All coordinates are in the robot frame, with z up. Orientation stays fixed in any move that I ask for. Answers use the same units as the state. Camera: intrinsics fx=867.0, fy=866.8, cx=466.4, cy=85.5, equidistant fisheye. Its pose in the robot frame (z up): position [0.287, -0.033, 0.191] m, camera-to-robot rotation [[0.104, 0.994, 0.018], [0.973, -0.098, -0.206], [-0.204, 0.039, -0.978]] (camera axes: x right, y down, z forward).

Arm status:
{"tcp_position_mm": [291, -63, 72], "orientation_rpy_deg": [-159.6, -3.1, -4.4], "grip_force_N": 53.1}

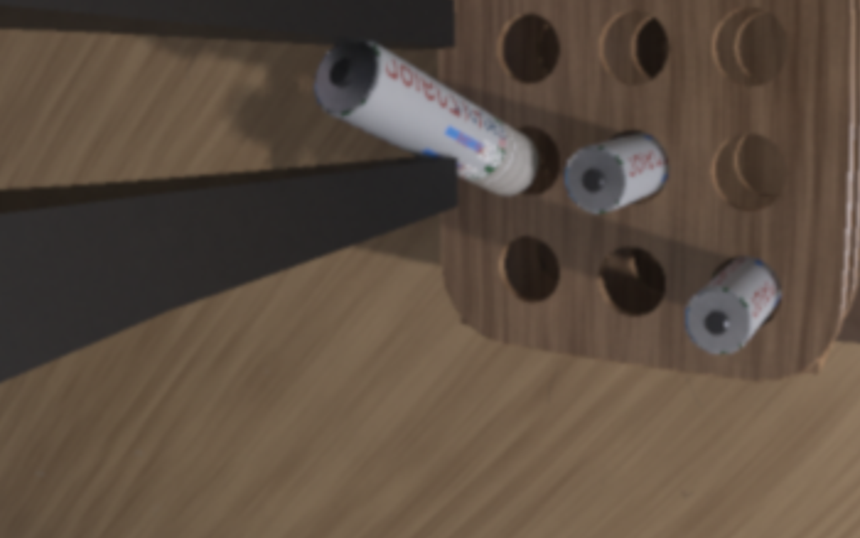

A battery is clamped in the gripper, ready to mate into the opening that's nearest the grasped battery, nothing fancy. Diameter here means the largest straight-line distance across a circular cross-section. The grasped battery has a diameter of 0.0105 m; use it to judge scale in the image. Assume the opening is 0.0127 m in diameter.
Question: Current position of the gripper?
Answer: [291, -63, 72]
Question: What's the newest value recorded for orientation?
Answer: [-159.6, -3.1, -4.4]
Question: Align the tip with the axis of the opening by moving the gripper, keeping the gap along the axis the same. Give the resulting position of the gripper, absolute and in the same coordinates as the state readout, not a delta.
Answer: [292, -66, 71]
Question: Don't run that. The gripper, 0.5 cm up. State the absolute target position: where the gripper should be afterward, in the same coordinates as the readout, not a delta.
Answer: [291, -63, 77]
